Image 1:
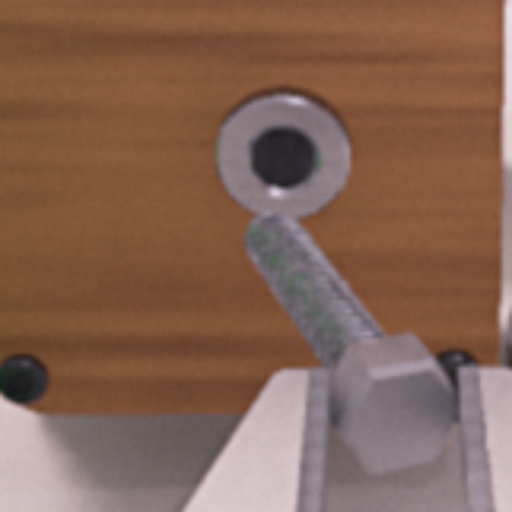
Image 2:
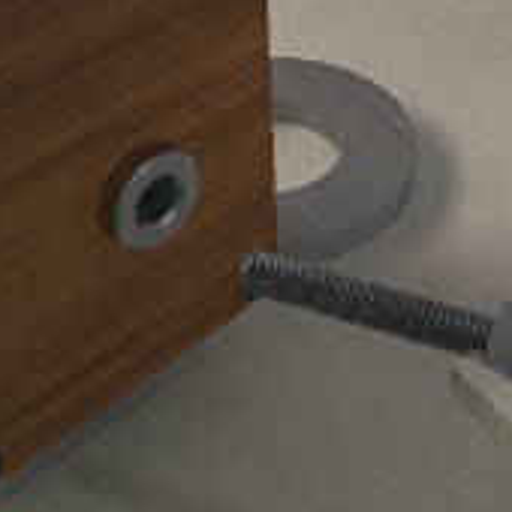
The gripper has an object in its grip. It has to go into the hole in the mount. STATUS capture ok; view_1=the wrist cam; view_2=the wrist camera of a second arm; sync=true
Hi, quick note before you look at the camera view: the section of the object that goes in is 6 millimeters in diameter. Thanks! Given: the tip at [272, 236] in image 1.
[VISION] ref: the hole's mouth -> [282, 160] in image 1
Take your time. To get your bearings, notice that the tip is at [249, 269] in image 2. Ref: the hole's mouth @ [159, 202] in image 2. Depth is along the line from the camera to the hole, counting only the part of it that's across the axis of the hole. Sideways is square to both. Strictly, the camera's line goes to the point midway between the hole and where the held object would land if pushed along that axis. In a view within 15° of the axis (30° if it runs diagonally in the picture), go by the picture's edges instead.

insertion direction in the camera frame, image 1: [-0.01, -0.33, 0.94]
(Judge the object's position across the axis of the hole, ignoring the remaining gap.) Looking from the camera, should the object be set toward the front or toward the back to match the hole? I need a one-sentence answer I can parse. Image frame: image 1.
It should be set toward the front.
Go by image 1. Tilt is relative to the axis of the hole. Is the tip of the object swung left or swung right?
It's swung left.
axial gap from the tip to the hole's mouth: 17.7 mm
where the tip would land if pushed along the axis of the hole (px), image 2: [160, 207]
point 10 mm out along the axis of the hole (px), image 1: [276, 197]
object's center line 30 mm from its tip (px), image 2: [468, 333]
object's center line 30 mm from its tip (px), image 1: [367, 368]
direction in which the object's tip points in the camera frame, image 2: [-0.90, -0.21, 0.39]
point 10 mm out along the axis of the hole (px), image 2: [209, 236]
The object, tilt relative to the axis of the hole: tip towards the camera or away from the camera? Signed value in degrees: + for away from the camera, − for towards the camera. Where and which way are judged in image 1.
6
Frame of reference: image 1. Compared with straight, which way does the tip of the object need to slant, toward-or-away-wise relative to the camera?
Toward the camera
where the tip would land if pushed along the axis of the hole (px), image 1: [282, 167]
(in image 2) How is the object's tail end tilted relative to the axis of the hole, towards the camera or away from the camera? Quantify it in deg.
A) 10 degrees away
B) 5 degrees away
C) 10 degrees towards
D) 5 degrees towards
A
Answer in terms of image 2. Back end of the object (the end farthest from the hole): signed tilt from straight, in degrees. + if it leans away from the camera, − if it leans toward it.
10°
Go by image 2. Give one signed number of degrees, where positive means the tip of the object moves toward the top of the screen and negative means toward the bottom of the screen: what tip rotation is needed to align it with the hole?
17
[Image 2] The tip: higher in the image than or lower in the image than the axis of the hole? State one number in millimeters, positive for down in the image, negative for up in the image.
0.5
